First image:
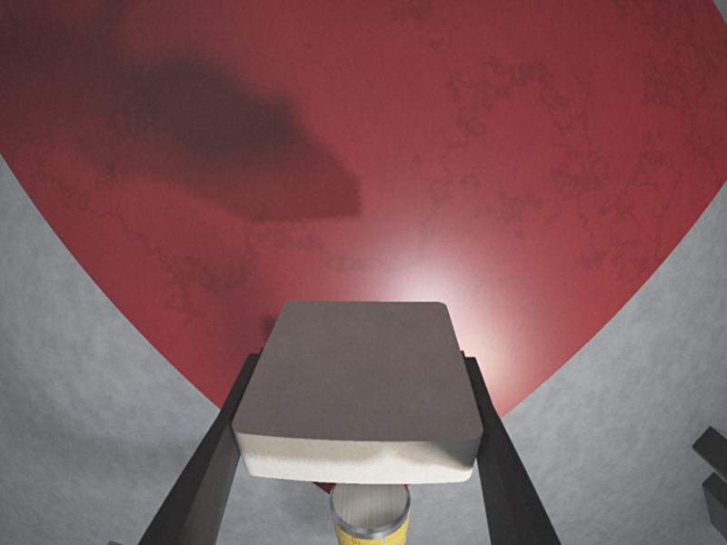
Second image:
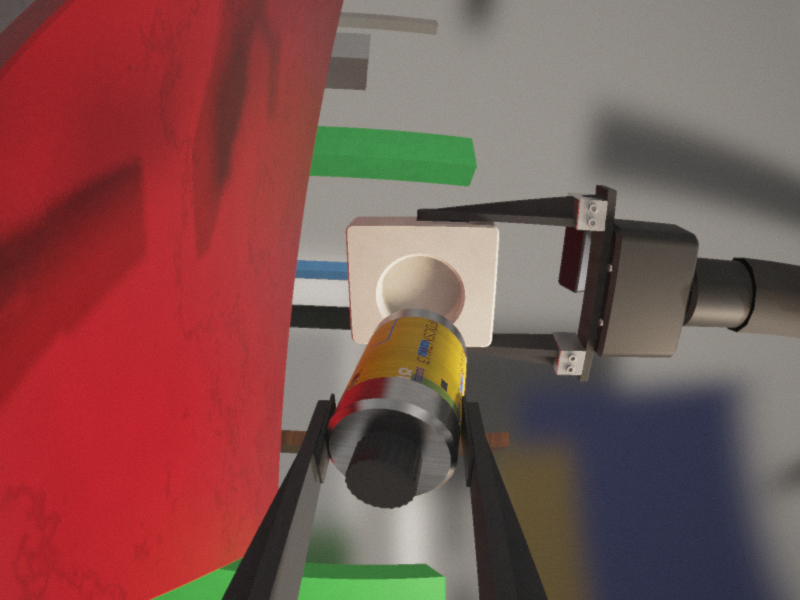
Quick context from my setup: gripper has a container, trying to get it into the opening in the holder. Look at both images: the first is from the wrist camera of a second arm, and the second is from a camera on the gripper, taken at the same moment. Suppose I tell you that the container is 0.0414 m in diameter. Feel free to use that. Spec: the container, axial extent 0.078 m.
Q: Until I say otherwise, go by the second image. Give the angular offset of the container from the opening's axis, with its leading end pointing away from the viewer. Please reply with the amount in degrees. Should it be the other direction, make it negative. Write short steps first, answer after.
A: If it were straight, the container would be seen about 29° from end-on
It's seen about 31° from end-on
Its rear end leans 31 - 29 = 2° away from the viewer, so its leading end points toward the viewer
Answer: -2
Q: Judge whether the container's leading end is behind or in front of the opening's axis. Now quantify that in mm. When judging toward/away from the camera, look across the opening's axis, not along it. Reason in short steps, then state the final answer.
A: The second image: leading end at (418, 350), opening at (420, 296)
The first image: leading end at (369, 496), opening at (374, 398)
Let g be the gap along the axis, d the offset away from the second image's camera, and s the offset to the right in the second image
s ≈ 1.5 mm
In the second image it looks 23.0 mm out along the axis: 0.37 g + 0.93 d - 0.01 s = 23.0
In the first image it looks 51.7 mm out along the axis: 0.75 g - 0.05 d + 0.66 s = 51.7
Solving: g = 67.5 mm, d = -2.1 mm
Answer: in front, 2.1 mm
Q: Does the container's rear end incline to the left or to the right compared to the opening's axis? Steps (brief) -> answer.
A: Leading end at (418, 350)
50 mm back along its center line: (397, 424)
If it were straight, that would be at (411, 423)
The difference has a component of 13.6 px to the left
At about 3.05 px/mm, that's 13.6 / 3.05 = 4.5 mm
Its rear end leans asin(4.5 / 50) = 5° that way, so its leading end points to the right
Answer: left
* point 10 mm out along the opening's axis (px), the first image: (374, 416)
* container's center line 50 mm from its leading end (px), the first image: (371, 534)
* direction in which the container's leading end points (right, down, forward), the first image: [-0.03, -0.88, -0.48]
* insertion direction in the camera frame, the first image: [-0.01, -0.92, -0.40]
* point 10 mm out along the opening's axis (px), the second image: (419, 303)
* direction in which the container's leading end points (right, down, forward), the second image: [0.17, -0.39, 0.91]
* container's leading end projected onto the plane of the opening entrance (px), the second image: (423, 293)
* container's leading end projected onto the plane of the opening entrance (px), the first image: (369, 401)
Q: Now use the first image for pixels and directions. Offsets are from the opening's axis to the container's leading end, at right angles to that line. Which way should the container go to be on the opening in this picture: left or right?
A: right
